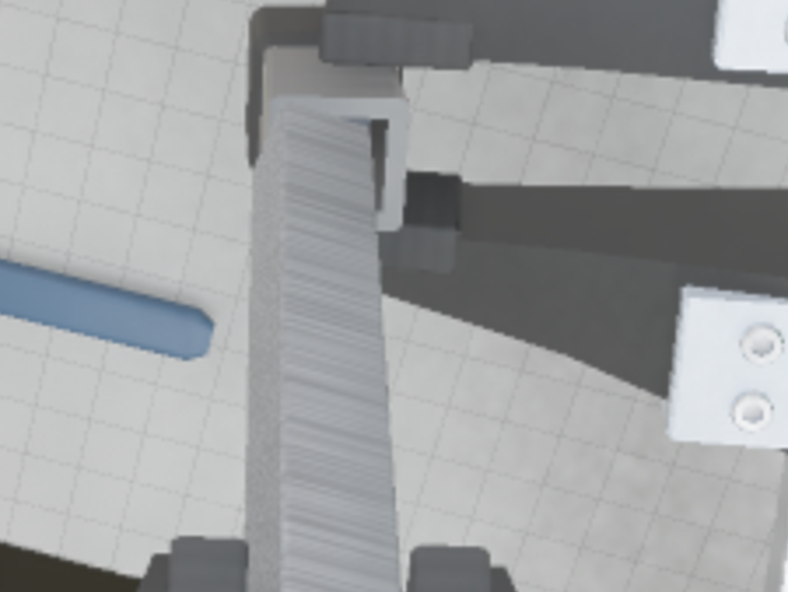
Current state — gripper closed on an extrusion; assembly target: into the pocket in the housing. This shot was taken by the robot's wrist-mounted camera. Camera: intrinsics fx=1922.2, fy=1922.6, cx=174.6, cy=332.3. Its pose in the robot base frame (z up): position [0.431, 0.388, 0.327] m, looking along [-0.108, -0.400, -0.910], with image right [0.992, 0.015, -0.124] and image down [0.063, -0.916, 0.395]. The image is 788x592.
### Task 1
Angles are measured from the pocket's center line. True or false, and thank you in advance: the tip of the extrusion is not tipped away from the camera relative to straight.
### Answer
True
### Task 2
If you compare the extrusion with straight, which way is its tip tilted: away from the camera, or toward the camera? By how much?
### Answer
Toward the camera, 14 degrees
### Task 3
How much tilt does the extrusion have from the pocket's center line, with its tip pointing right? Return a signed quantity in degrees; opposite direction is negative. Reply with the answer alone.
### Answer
5
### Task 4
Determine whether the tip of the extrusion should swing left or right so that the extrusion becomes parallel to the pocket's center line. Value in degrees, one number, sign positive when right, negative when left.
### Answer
-5
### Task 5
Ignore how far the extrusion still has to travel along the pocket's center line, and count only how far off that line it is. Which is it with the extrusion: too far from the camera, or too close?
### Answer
Too close to the camera, 2.9 mm.
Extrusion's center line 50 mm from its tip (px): (317, 467)
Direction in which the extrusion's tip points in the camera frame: [0.04, -0.61, 0.79]
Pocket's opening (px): (336, 164)
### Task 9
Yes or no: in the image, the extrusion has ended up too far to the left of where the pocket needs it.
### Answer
Yes
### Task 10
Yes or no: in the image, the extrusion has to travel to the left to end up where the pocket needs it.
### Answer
No
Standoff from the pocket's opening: 3.1 mm
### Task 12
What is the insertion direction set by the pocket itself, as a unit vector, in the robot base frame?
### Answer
[-0.11, -0.01, -0.99]
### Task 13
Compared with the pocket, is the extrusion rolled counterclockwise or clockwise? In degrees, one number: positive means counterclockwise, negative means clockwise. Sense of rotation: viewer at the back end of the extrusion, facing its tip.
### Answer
-18
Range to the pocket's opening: 20.8 cm
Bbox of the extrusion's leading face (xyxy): [250, 100, 372, 203]
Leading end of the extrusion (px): (310, 152)
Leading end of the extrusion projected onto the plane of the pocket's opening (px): (309, 144)
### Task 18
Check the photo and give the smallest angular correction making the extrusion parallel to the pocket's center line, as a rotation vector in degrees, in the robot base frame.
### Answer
[-14, 1, 2]
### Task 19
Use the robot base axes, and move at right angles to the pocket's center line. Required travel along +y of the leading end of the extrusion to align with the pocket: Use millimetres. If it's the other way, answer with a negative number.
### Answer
-2.3
